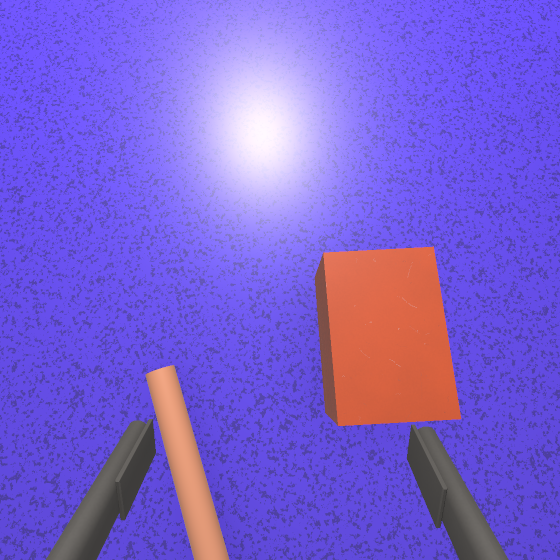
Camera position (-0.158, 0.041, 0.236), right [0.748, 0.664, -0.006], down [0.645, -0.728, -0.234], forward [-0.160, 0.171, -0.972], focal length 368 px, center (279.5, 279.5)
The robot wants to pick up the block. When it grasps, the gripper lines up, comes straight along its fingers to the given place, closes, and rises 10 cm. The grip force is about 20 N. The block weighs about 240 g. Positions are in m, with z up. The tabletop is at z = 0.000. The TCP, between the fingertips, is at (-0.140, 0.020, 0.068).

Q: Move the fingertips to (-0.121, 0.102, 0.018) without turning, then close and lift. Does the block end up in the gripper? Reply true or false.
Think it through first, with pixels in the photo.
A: Open fingertips: (306, 330) and (490, 334)
Their height above the table: 0.018 m
Way in: clear.
The fingers overlap it by 0.046 m from their tips.
Width at the pads: 0.057 m
Once gripped, the pads press on it head-on.
Weight: about 240 g
Center of mass: (375, 336)
The pads can hold that.
Answer: true

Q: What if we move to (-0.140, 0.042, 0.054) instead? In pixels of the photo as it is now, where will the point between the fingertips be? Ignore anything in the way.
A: (313, 394)

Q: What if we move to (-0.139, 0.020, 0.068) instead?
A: (282, 439)

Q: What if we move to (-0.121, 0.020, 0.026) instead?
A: (307, 448)

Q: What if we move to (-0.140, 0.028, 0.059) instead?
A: (293, 419)
